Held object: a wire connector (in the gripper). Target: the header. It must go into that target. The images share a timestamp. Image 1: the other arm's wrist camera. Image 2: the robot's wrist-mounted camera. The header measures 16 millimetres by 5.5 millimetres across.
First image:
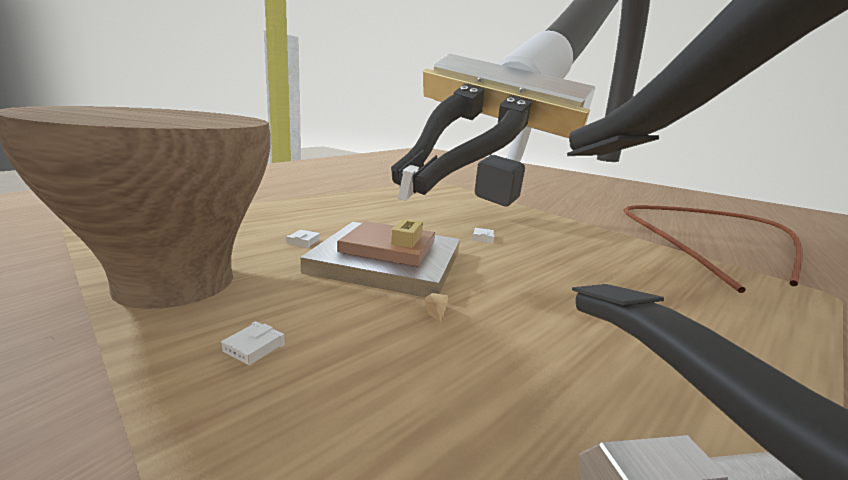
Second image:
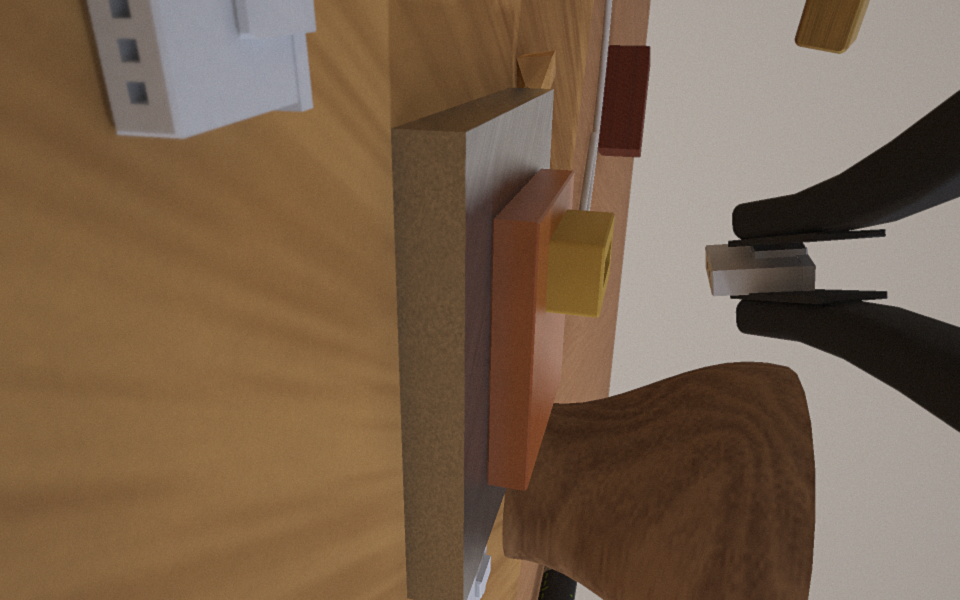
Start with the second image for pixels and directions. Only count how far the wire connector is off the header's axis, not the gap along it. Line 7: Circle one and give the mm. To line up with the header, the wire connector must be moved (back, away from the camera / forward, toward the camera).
Forward, toward the camera, 5.6 mm
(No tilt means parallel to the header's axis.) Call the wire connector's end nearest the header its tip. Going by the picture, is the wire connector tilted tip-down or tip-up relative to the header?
tip-down
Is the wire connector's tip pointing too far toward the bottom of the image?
Yes
